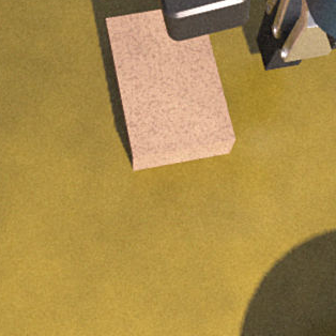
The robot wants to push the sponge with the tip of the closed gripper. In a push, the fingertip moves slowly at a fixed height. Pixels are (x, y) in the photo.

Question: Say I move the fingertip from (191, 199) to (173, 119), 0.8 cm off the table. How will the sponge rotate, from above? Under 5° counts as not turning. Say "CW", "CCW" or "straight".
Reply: straight

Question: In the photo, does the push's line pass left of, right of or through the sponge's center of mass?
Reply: Through it

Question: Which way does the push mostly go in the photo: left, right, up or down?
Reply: up
